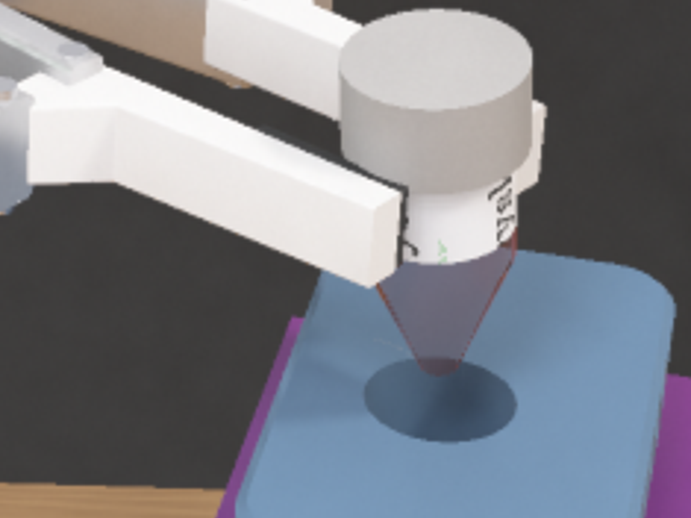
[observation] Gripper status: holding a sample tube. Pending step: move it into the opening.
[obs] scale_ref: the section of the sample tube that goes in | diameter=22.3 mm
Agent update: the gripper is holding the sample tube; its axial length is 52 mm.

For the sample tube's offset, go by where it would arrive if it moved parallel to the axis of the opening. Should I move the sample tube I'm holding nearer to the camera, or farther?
I should move it farther.
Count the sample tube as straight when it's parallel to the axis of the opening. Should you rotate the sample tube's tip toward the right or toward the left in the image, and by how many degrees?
Toward the left, 5°
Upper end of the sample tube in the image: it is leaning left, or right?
left
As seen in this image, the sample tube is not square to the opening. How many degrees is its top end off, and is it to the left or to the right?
5 degrees, to the left
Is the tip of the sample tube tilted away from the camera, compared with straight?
Yes
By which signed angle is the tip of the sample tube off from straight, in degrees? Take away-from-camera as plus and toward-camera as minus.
+5°
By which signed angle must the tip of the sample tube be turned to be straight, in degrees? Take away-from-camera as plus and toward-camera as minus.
-5°
